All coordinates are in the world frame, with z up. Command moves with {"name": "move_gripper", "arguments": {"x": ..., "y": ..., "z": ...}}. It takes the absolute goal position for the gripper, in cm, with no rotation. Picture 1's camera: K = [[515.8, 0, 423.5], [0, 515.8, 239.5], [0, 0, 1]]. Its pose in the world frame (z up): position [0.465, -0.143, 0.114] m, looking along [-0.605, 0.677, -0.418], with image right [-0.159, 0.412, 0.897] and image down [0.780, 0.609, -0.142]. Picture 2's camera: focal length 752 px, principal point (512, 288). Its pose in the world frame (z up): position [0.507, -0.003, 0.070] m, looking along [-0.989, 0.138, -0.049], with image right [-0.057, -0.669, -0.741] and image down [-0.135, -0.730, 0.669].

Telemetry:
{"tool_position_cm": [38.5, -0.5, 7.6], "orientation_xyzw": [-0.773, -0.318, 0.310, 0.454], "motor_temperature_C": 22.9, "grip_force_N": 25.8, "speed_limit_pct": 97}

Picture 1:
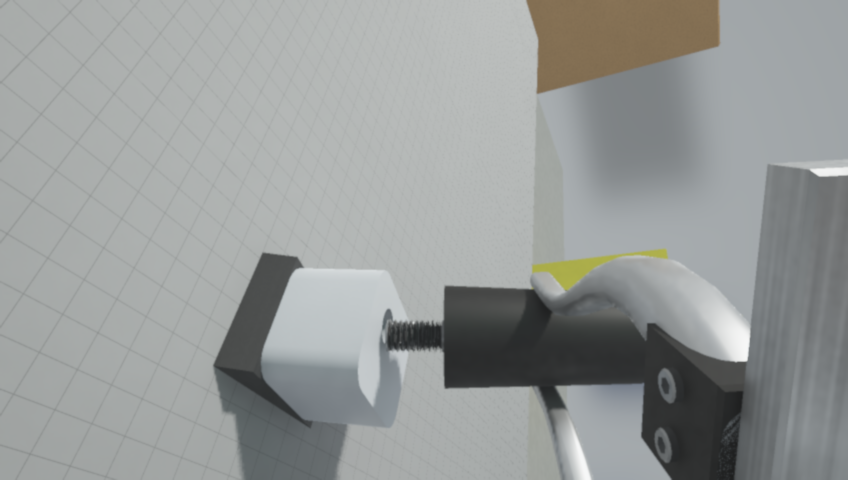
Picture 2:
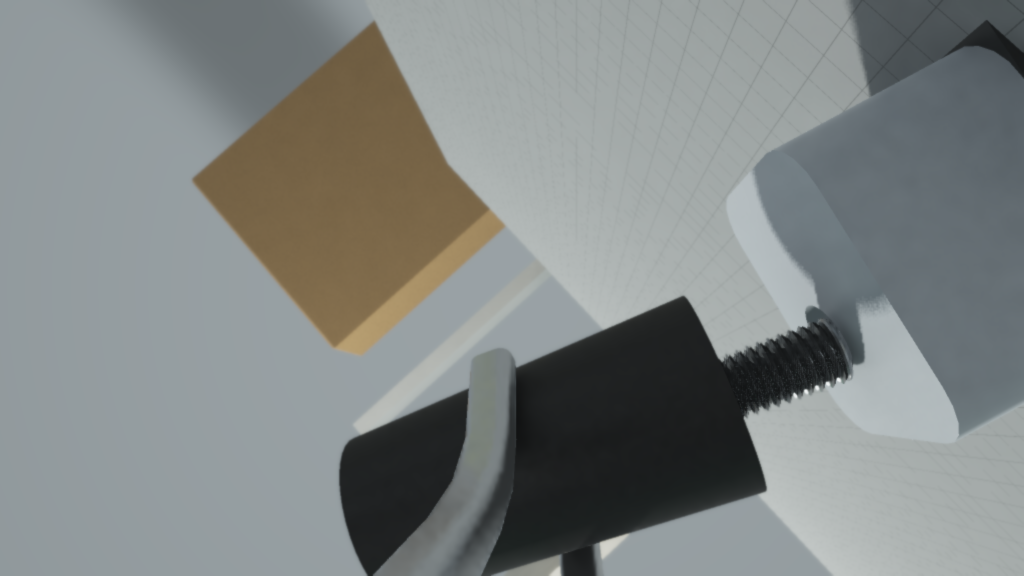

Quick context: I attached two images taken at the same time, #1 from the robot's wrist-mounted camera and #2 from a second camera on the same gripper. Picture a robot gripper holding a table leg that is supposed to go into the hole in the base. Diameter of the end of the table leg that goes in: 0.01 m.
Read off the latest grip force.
25.8 N
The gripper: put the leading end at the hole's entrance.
{"name": "move_gripper", "arguments": {"x": 38.1, "y": -0.4, "z": 7.5}}
